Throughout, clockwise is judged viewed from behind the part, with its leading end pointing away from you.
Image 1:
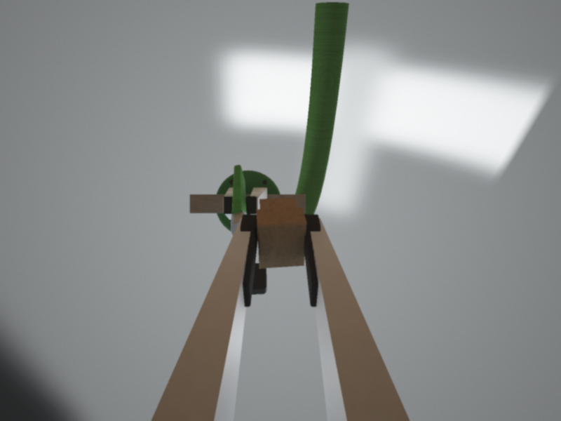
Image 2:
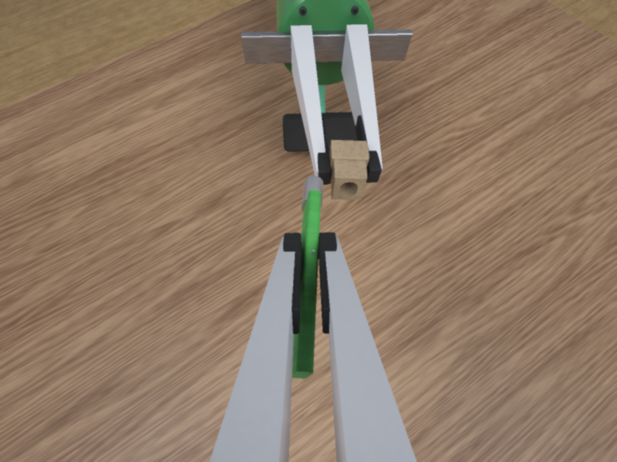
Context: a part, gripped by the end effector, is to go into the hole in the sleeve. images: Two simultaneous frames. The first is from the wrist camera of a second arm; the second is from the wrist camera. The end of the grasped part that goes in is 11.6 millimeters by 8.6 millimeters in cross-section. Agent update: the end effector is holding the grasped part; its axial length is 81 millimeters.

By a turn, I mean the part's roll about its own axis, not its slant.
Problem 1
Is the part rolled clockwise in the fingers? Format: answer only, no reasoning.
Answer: yes
